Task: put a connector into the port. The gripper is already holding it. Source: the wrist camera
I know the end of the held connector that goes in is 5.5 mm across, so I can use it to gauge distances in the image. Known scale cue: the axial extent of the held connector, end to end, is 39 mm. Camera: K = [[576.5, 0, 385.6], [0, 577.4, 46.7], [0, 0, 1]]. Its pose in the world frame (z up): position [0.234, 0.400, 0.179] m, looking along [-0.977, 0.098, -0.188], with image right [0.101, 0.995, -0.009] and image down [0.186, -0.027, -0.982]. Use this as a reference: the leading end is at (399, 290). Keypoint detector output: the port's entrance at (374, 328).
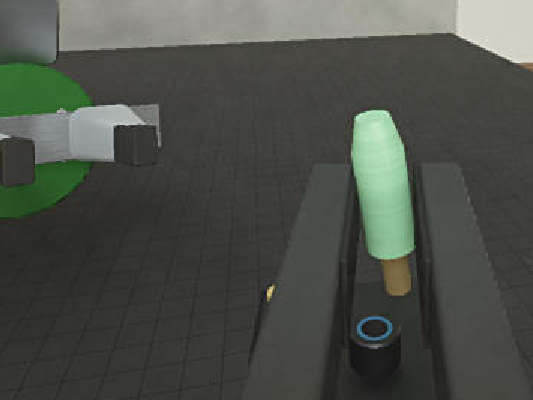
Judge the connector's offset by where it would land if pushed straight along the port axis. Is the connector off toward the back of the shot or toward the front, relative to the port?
Toward the front

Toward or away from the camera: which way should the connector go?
Away from the camera

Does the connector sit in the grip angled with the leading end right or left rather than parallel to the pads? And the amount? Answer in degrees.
right, 8 degrees

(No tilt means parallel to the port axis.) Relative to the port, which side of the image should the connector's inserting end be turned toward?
Left

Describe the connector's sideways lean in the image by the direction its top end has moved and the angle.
Left, 8°

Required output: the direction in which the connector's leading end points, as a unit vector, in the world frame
[-0.04, 0.14, -0.99]

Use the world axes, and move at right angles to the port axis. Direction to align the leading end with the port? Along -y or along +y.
-y

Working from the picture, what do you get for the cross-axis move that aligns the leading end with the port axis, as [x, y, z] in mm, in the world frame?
[-2.6, -5.1, 0.0]

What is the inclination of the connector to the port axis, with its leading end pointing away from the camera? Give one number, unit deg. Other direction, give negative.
+3

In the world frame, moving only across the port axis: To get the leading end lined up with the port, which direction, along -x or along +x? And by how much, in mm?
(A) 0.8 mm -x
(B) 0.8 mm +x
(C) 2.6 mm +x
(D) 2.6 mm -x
D
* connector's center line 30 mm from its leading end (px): (378, 158)
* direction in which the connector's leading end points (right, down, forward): [0.14, 0.96, 0.23]
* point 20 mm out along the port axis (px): (373, 242)
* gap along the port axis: 10.4 mm
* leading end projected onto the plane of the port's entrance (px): (399, 334)
